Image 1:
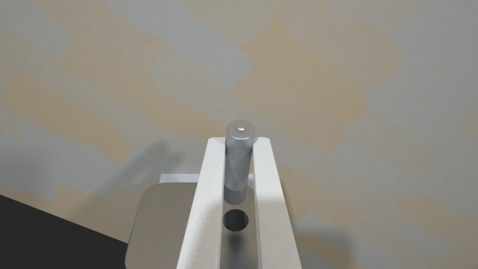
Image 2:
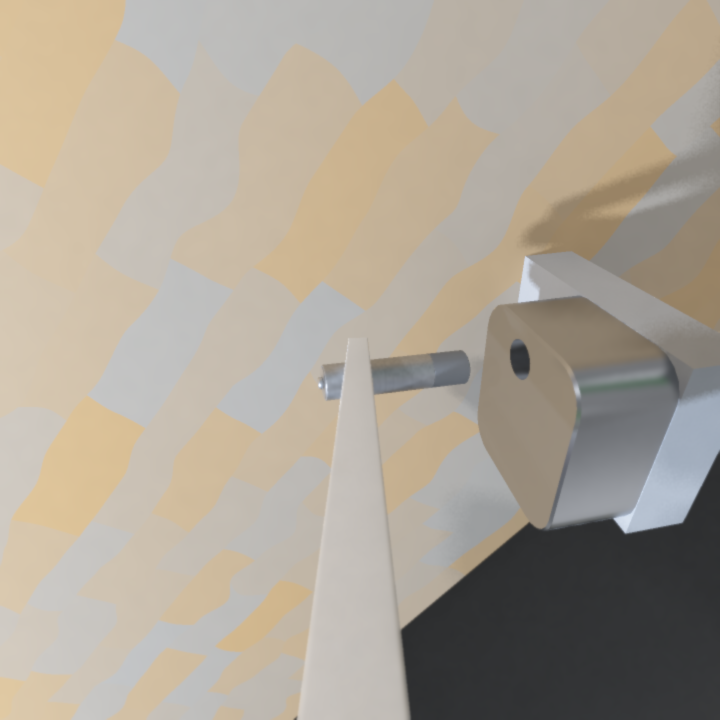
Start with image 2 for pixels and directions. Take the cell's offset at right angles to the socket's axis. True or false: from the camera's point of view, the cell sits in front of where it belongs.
False

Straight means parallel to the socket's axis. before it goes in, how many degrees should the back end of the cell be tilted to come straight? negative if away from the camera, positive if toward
-5°

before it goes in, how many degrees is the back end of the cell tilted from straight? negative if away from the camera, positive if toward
+5°

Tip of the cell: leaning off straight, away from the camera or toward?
Away
